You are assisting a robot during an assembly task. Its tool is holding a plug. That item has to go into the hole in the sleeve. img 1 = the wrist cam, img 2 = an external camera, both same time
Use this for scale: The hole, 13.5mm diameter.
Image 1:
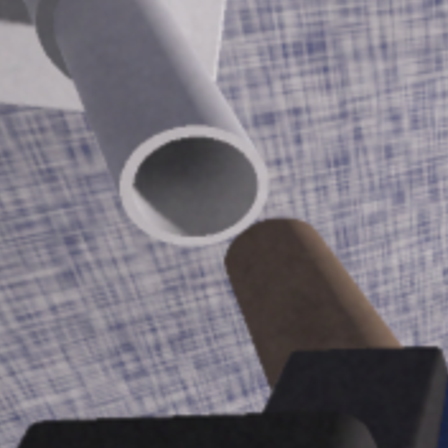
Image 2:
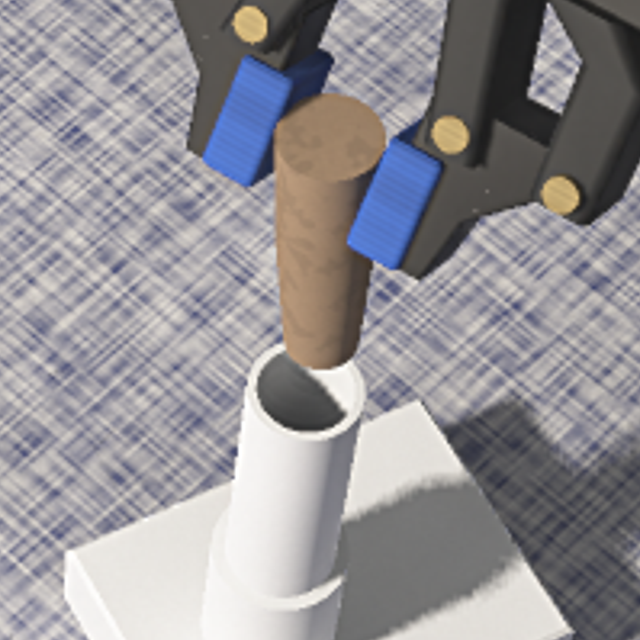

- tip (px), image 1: (275, 256)
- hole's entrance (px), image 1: (198, 188)
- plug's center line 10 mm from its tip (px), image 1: (309, 319)
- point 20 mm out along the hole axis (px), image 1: (248, 286)
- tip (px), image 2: (321, 339)
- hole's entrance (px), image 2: (305, 389)
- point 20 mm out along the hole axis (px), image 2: (318, 311)
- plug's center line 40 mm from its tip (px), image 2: (329, 154)
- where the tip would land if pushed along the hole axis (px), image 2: (308, 419)
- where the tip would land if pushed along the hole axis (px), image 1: (220, 158)
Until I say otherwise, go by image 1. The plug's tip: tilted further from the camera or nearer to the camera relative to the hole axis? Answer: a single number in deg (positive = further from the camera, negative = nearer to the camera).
-4.2
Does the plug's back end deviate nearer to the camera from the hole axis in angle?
no
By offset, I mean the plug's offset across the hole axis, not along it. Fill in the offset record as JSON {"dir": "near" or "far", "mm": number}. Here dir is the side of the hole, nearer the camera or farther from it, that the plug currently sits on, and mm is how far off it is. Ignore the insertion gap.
{"dir": "near", "mm": 3}
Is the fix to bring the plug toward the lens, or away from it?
Away from the lens, 3 mm.
